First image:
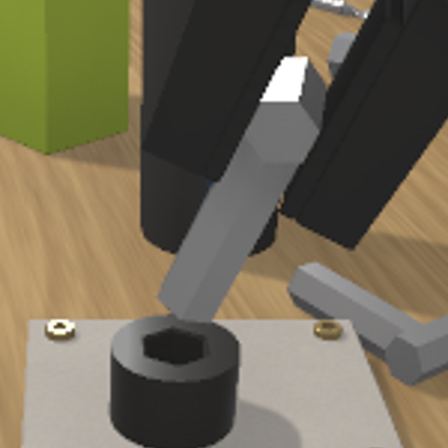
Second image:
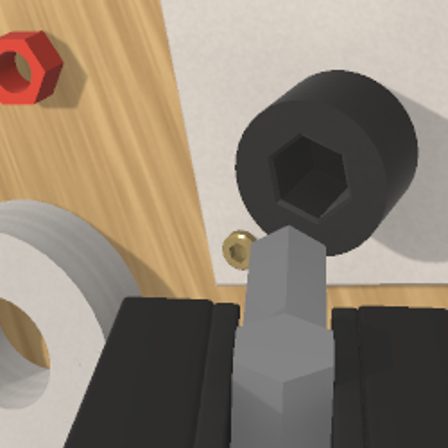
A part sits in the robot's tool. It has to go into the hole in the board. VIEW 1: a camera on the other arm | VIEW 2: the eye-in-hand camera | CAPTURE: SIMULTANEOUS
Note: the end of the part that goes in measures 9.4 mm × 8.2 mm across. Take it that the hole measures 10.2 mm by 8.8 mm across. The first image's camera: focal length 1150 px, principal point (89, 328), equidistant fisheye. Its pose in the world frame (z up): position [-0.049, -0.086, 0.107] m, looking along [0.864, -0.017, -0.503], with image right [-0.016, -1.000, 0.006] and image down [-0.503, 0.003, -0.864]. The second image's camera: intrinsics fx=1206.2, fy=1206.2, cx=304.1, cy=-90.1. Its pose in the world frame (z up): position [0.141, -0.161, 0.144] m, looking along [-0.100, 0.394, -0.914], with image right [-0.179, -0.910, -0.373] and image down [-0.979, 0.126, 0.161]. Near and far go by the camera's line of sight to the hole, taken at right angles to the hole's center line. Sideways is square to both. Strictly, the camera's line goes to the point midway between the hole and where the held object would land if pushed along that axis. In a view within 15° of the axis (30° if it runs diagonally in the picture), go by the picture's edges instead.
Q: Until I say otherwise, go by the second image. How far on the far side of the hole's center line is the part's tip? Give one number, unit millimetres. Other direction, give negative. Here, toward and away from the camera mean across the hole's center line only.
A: 3.2
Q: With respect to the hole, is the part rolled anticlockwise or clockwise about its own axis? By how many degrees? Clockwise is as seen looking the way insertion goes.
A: 14 degrees clockwise
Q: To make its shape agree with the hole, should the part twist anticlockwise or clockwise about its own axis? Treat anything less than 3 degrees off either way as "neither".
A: Anticlockwise
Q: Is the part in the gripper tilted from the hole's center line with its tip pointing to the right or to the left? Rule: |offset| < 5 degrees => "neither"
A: Left
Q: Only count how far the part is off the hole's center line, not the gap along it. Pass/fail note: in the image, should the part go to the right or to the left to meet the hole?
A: To the left
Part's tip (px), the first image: (185, 304)
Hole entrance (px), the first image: (175, 346)
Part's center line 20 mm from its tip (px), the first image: (246, 190)
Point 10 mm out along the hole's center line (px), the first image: (179, 286)
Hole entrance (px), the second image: (309, 178)
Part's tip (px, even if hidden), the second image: (287, 261)
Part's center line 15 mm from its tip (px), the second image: (284, 342)
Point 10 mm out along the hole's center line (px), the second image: (275, 212)
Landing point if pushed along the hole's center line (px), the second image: (320, 224)
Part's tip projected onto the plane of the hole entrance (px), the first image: (181, 366)
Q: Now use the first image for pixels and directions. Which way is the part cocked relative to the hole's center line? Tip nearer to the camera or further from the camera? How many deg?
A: 7 degrees further
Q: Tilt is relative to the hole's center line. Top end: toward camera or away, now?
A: toward
